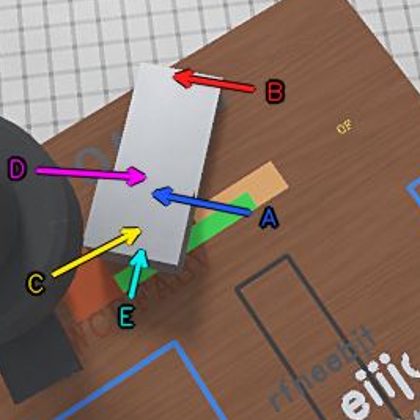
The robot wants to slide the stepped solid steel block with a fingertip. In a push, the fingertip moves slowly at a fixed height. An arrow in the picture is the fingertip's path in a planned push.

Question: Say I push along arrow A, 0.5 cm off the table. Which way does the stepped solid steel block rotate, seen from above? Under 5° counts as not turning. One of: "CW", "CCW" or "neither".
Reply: neither
